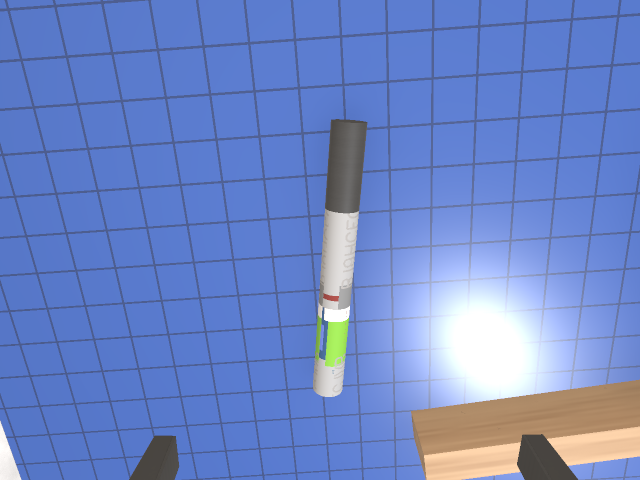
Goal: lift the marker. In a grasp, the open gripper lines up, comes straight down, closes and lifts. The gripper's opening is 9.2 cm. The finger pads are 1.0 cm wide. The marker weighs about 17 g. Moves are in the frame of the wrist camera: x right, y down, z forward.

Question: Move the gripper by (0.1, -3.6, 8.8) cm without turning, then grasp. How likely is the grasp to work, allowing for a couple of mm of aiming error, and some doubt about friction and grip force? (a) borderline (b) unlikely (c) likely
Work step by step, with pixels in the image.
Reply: Open fingertips: (239, 284) and (440, 284)
Their height above the table: 2.5 cm
Way in: clear.
Between the pads: nothing. They close 0.9 cm short of it.
Answer: b

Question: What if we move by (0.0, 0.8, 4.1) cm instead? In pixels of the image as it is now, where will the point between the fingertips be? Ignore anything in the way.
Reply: (342, 421)
